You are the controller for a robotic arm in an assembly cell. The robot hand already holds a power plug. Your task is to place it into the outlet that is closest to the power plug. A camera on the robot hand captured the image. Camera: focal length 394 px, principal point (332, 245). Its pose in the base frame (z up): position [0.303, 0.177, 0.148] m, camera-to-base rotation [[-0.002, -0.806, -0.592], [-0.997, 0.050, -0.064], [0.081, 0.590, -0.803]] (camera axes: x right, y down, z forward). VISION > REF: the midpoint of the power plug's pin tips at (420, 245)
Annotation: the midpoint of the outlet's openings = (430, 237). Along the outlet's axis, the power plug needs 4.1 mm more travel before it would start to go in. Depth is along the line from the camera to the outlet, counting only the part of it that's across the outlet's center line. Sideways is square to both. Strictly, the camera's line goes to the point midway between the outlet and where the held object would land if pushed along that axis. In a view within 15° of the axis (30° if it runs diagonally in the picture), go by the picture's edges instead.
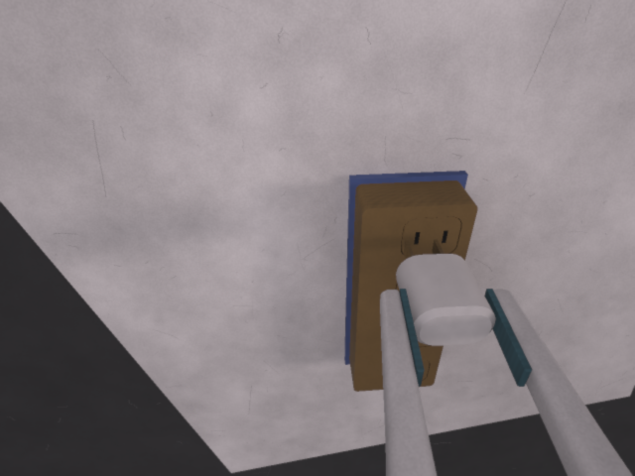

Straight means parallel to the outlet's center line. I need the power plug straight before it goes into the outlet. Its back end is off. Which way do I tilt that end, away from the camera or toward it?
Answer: Away from the camera.

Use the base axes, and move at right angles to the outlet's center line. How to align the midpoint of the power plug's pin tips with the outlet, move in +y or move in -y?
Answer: -y

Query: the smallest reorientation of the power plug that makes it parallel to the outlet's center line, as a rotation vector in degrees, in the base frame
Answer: [1, -1, 0]

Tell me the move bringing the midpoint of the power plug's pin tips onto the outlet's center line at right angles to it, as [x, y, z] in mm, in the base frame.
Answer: [0.9, -5.9, 0.0]

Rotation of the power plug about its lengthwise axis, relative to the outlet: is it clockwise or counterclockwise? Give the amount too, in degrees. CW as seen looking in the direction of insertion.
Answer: 0.0°

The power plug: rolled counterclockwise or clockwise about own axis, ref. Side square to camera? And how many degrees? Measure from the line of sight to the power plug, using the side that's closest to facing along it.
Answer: Clockwise, 24.8°
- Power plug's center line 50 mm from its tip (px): (455, 330)
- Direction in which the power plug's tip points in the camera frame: [-0.06, -0.57, 0.82]
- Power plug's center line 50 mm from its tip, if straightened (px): (458, 332)
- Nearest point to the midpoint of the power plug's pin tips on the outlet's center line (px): (433, 243)
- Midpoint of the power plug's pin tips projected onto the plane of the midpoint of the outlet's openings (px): (417, 239)
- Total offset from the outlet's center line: 6 mm
